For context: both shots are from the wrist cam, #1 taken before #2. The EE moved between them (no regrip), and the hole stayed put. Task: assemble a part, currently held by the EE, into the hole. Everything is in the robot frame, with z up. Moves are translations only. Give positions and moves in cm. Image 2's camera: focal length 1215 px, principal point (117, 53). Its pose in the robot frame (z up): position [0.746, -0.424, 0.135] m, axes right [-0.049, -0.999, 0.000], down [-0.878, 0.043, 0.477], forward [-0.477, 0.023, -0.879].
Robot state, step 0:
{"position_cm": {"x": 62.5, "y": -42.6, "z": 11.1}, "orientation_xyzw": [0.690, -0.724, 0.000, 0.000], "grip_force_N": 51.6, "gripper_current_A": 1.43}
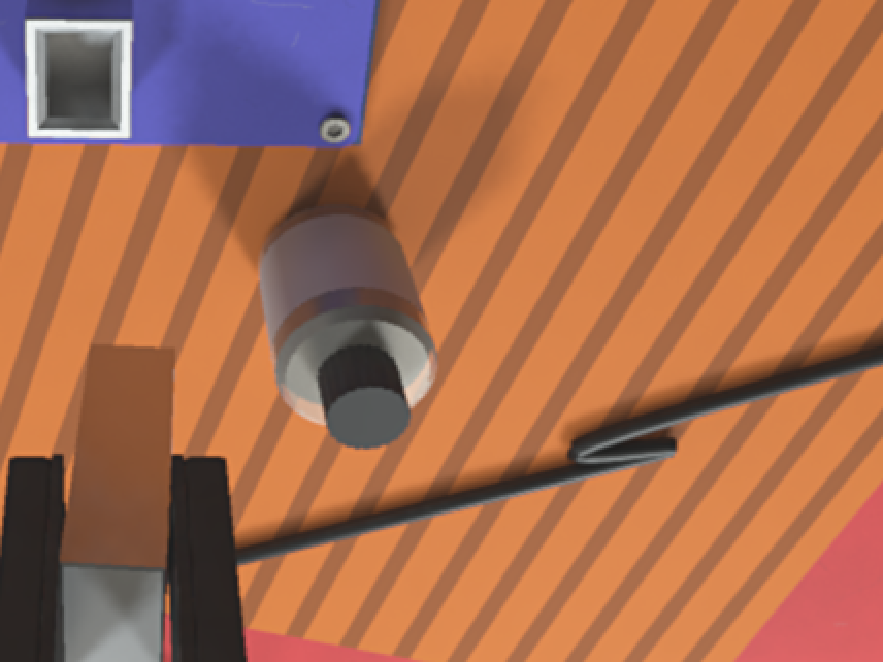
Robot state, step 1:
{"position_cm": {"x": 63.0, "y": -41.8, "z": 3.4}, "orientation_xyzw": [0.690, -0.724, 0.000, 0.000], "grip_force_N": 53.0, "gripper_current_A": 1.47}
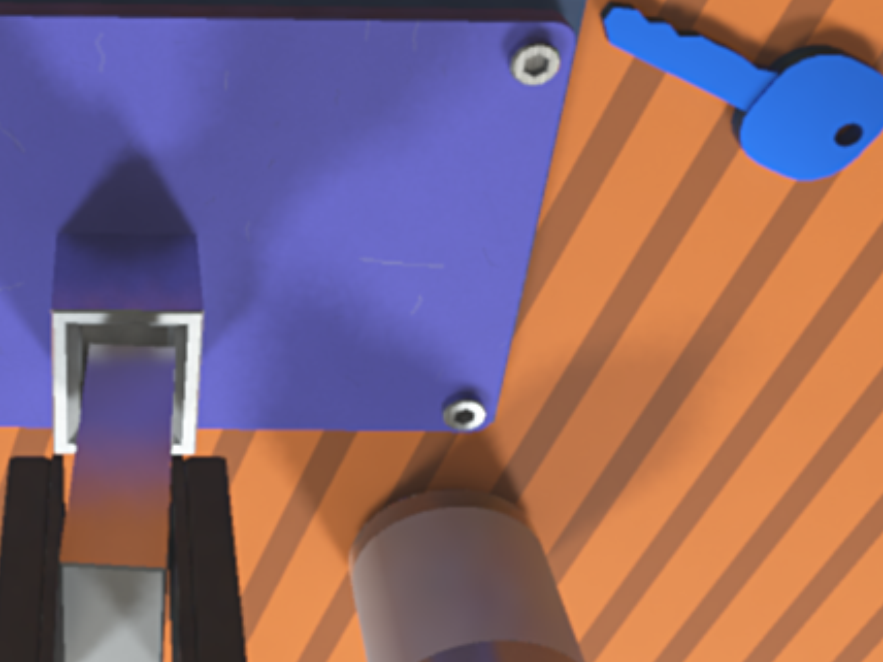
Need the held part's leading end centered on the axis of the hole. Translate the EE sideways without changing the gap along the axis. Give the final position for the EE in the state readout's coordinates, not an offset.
{"x": 63.0, "y": -41.7, "z": 3.4}
